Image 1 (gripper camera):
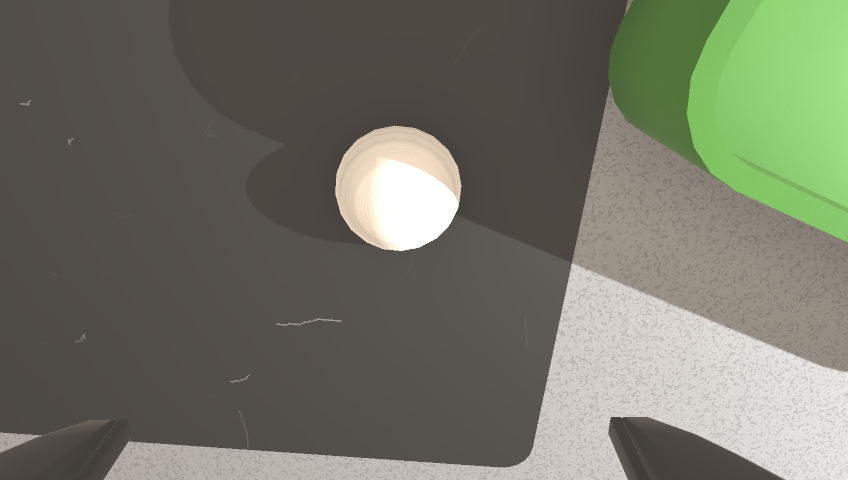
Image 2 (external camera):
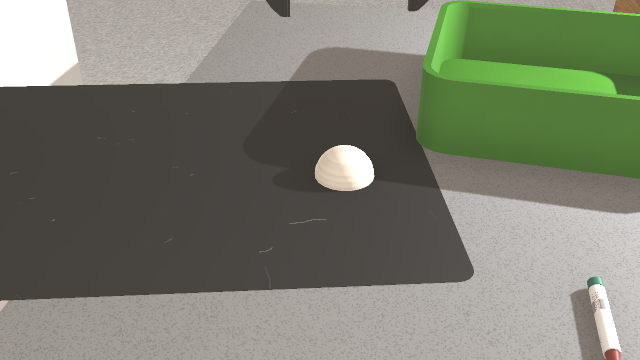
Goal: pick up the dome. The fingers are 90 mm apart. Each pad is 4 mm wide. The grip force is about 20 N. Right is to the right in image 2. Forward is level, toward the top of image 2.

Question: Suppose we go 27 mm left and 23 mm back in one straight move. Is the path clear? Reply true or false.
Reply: true
